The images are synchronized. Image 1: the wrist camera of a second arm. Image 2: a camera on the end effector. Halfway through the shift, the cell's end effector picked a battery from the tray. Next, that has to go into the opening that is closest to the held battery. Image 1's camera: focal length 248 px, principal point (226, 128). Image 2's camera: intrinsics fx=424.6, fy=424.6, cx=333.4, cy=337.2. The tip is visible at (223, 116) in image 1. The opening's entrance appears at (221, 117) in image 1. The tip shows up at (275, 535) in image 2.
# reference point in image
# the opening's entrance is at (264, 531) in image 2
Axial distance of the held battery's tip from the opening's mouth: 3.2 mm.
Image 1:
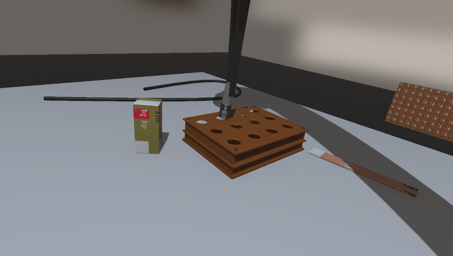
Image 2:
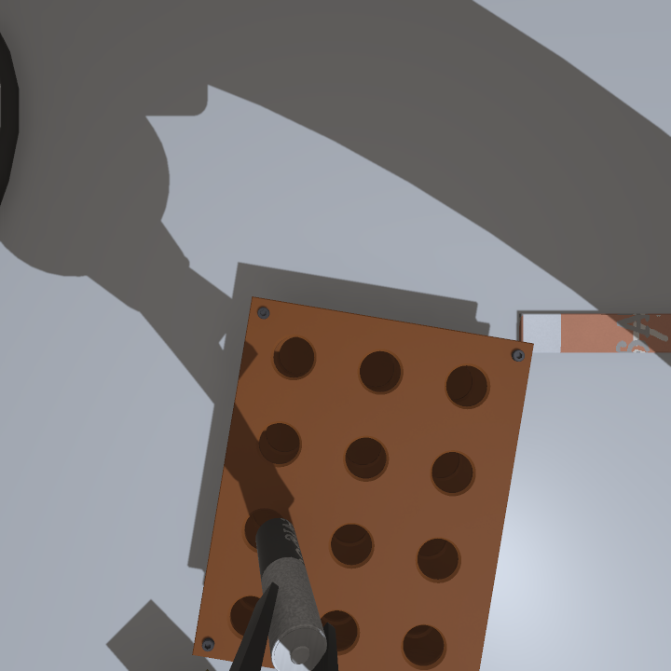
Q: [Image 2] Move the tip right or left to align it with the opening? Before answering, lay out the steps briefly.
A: Tip at (275, 535), opening at (264, 531)
Gap along the axis ≈ 3.2 mm
Pushed straight in, it lands at (276, 531)
Its miss has a component of 11.8 px right
Scale that way ≈ 2.69 px/mm
Offset = 11.8 / 2.69 = 4.4 mm
Answer: left
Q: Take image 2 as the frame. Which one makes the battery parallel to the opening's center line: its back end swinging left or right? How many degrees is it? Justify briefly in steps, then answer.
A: Tip at (275, 535)
50 mm back along its center line: (299, 651)
If it were straight, that would be at (247, 630)
The difference has a component of 56.9 px right
At about 4.02 px/mm, that's 56.9 / 4.02 = 14.2 mm
Its back end leans asin(14.2 / 50) = 16° that way, so its tip points left
Answer: left, 16°
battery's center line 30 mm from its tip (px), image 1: (228, 98)
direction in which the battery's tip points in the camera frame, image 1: [-0.20, 0.75, 0.63]
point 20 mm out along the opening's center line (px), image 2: (254, 559)
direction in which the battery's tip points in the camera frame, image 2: [-0.25, -0.14, 0.96]
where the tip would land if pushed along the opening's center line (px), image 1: (223, 118)
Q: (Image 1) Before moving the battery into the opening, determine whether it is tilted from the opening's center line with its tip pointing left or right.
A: left
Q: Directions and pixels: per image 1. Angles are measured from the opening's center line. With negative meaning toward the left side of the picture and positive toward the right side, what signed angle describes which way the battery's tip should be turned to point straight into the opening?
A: +6°
